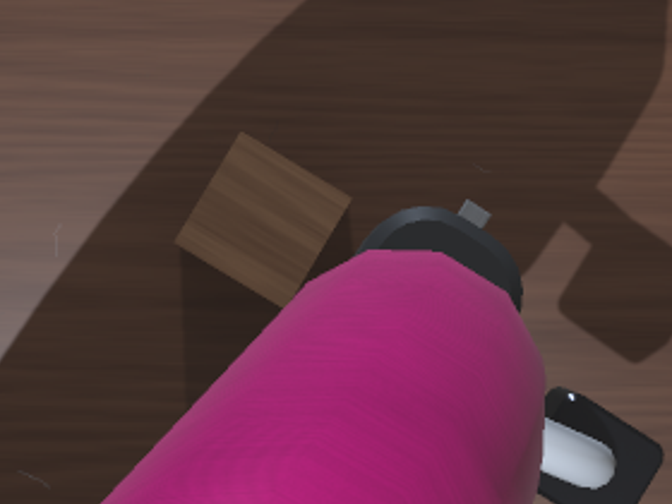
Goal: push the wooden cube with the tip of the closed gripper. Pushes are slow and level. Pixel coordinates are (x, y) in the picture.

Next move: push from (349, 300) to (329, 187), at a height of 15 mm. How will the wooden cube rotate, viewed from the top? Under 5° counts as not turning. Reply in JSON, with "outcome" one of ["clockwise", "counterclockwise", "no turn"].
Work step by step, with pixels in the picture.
In the picture, it goes mostly up.
The center of mass is at (263, 222).
The push's line passes right of the center of mass.
Pushing up, right of the center of mass, turns it counterclockwise.
Answer: {"outcome": "counterclockwise"}
